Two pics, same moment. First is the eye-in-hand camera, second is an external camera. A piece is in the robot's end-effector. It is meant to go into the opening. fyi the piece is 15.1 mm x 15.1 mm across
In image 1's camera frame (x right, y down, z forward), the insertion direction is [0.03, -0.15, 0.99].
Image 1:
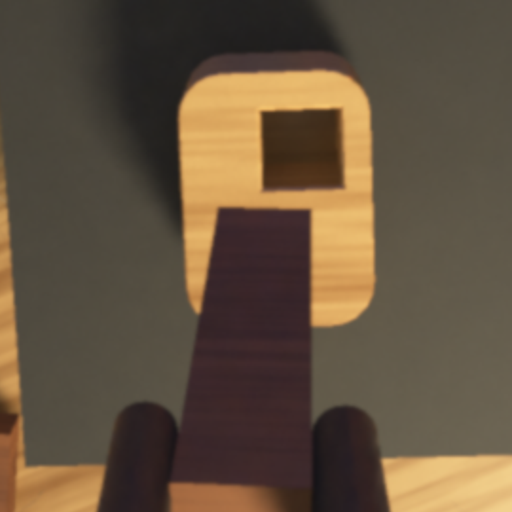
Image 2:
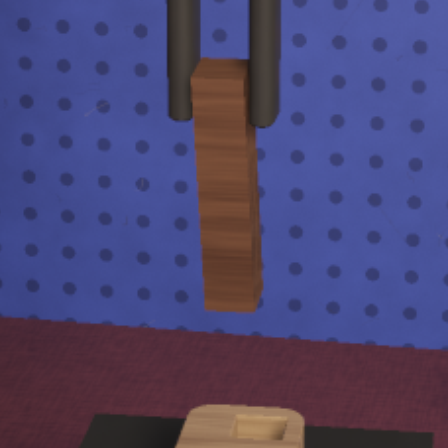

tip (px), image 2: (234, 299)
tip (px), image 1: (264, 250)
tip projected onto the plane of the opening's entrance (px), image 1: (265, 183)
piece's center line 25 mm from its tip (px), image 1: (258, 324)
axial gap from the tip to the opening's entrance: 44.8 mm
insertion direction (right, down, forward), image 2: [-0.02, 0.94, 0.35]
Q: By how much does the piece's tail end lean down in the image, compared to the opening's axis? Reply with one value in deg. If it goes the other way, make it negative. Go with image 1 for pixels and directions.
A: 8.0
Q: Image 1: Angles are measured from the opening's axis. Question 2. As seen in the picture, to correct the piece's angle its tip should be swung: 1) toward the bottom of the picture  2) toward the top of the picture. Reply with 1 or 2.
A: 1
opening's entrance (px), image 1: (301, 148)
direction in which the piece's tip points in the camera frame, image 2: [0.02, 0.88, 0.48]
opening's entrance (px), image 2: (258, 427)
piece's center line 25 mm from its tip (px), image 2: (230, 225)
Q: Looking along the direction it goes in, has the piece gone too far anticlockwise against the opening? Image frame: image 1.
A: No
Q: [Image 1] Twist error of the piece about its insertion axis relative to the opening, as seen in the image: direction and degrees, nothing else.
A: clockwise 3.0°
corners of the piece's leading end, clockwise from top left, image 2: (214, 286), (263, 288), (254, 313), (204, 310)
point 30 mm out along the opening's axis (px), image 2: (259, 338)
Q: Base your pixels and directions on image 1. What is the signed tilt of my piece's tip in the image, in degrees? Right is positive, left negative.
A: 1.6°
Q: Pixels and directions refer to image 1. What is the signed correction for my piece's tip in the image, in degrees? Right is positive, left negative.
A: -1.6°
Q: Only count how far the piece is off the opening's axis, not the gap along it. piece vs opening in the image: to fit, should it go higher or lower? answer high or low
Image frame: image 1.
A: high
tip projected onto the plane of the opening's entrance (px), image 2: (233, 434)
